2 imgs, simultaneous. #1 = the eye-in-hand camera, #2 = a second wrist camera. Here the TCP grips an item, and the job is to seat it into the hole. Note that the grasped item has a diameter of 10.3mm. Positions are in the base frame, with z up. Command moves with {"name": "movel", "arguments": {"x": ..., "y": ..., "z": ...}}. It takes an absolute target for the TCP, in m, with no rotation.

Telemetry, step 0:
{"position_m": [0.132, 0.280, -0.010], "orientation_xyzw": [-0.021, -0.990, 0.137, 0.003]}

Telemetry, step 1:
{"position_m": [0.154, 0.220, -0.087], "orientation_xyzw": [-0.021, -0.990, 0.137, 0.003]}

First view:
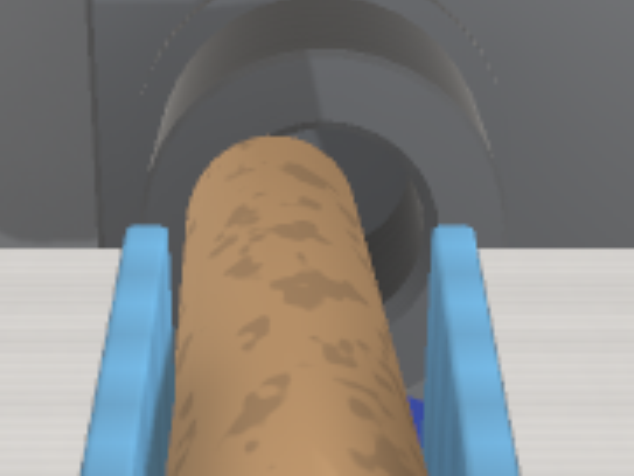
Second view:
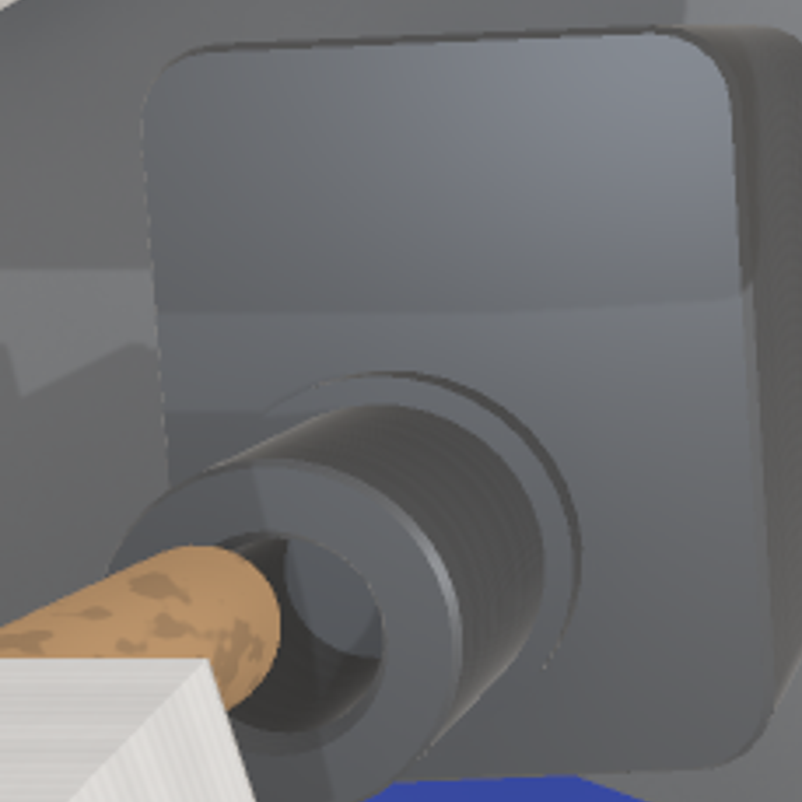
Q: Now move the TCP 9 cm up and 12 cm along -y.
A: {"name": "movel", "arguments": {"x": 0.154, "y": 0.100, "z": 0.003}}
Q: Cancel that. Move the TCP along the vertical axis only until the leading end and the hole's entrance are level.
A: {"name": "movel", "arguments": {"x": 0.154, "y": 0.220, "z": -0.089}}
